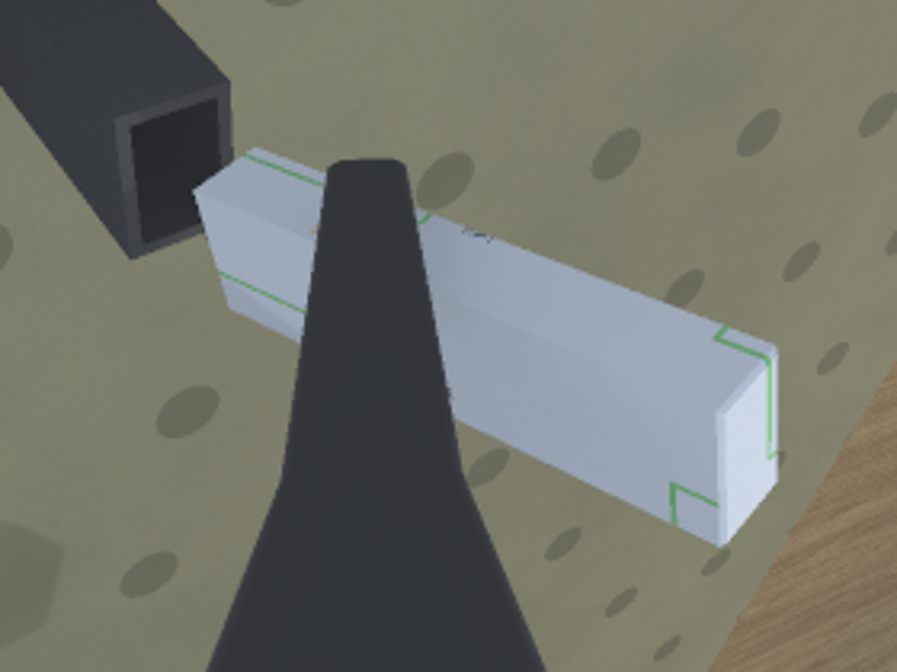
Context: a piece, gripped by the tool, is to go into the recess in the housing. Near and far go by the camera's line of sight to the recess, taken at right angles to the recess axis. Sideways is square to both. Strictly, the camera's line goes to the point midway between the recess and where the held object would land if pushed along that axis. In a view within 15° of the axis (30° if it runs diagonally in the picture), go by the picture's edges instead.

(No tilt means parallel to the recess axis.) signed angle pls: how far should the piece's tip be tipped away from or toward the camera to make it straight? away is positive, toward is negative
-5°
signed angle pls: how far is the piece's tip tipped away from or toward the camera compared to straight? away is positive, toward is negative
+5°
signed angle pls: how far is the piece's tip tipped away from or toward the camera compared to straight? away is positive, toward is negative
+5°
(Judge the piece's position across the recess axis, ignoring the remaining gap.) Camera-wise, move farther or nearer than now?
Farther
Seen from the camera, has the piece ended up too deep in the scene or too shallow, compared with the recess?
Too shallow
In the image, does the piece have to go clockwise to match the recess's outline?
Yes.
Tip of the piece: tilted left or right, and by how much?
Left by 19°
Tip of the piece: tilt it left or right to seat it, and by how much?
Right by 19°
